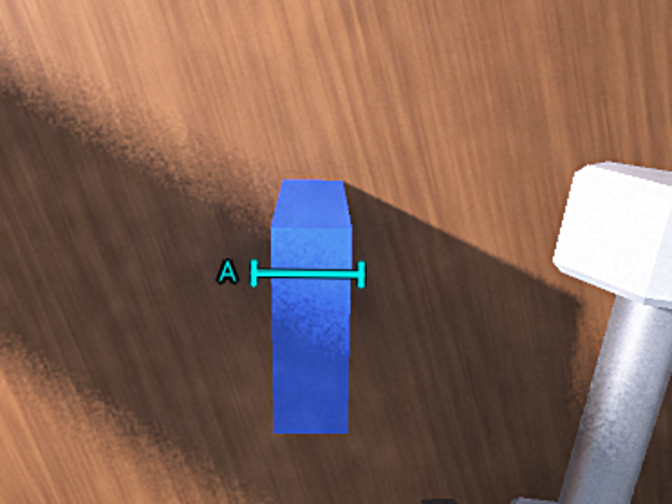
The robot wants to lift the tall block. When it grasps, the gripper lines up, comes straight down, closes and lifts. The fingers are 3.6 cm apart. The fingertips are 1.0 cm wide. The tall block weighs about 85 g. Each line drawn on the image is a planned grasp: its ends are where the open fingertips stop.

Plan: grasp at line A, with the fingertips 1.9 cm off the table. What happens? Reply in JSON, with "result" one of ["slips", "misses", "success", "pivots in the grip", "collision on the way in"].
{"result": "success"}
